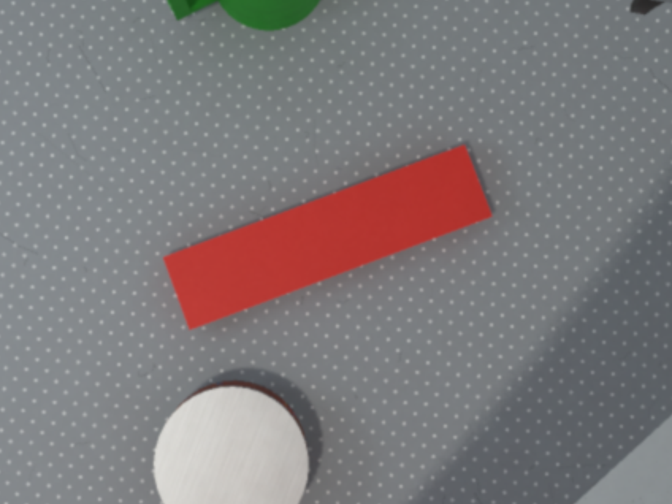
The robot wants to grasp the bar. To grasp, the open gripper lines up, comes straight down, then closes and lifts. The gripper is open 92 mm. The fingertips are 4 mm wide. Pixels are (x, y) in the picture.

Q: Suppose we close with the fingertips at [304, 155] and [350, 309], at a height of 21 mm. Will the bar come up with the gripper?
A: No
